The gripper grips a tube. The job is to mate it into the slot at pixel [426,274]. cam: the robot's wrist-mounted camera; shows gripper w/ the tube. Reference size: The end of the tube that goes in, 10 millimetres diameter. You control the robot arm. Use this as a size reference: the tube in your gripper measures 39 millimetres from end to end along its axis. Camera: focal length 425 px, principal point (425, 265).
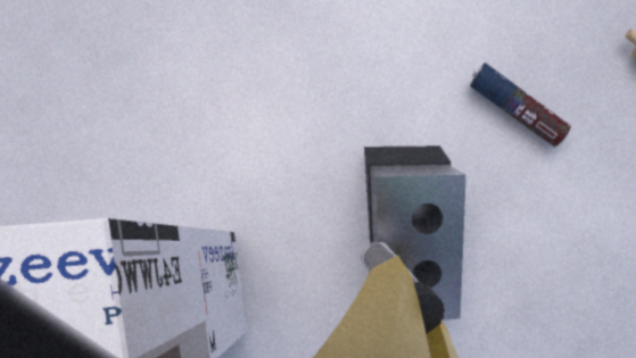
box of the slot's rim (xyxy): [412, 260, 441, 288]
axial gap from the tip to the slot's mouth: 2.2 mm
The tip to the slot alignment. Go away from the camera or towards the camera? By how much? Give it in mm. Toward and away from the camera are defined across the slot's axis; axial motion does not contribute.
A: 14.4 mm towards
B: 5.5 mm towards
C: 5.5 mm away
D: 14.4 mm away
D
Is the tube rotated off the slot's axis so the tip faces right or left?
left
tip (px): (374, 254)
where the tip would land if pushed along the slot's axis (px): (374, 252)
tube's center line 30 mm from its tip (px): (408, 298)
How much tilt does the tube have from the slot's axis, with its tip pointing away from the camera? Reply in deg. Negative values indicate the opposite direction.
-9
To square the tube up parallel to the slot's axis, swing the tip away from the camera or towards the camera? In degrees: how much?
away, 9°
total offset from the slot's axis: 19.9 mm
